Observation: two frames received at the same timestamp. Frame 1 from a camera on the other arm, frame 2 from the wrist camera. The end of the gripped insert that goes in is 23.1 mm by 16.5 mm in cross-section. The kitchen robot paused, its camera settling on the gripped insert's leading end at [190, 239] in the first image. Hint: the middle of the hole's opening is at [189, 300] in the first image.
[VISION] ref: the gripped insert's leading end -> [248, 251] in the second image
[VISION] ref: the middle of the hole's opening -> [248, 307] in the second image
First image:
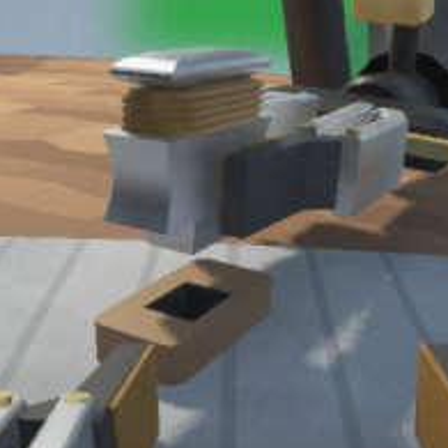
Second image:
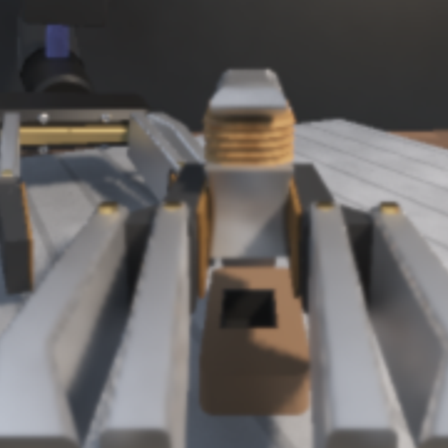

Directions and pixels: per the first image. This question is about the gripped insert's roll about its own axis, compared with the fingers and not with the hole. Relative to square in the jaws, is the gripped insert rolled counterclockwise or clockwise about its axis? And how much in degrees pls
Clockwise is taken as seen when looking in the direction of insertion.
0 deg
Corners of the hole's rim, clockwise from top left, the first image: [145, 307], [186, 282], [230, 293], [191, 320]
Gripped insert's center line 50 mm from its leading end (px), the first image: [196, 73]
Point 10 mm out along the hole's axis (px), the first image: [189, 270]
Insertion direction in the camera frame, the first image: [-0.07, 0.89, 0.44]
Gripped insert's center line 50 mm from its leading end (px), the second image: [248, 98]
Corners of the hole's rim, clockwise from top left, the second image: [225, 289], [272, 289], [275, 327], [222, 327]
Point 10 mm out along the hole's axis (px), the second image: [248, 280]
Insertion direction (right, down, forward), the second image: [0.00, 0.97, 0.25]
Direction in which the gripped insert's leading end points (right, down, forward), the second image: [0.00, 0.97, 0.25]
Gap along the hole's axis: 20 mm
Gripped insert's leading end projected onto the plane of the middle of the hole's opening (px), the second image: [248, 307]
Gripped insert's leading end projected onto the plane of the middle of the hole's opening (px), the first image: [189, 300]
